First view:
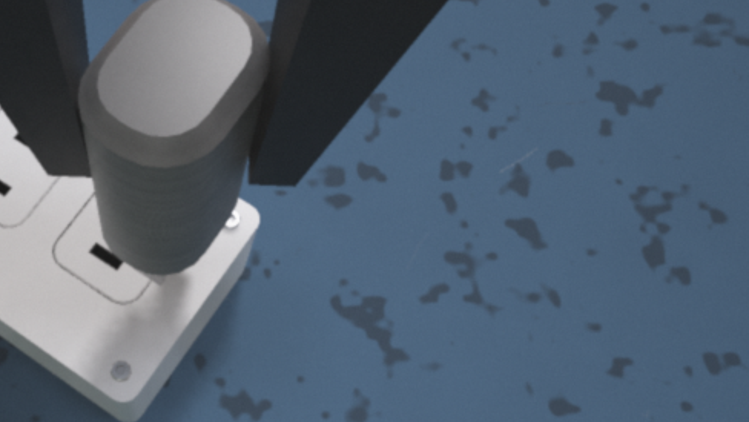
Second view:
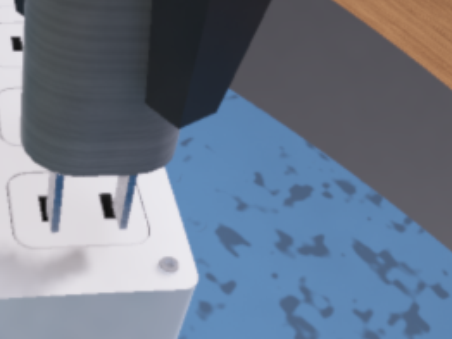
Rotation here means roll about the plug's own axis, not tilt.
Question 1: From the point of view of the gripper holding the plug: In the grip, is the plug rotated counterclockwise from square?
no
